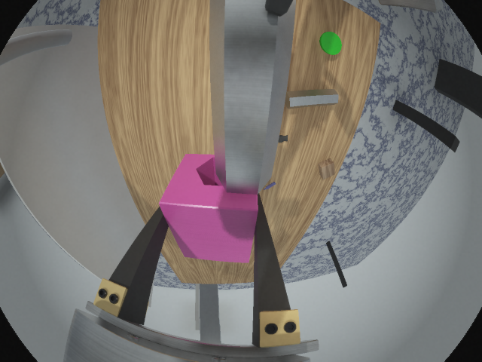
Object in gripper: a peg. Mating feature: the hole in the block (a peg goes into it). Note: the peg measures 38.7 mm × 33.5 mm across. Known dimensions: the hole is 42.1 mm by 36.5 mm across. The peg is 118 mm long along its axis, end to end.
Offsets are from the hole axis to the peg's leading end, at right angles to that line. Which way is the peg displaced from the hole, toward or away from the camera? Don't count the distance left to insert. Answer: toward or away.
toward
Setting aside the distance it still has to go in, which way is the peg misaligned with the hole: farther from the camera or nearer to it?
Nearer
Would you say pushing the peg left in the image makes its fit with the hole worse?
No
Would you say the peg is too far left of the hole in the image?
No
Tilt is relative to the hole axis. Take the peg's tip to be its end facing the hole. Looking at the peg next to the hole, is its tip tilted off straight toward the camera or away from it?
Its tip is tilted off away from the camera.
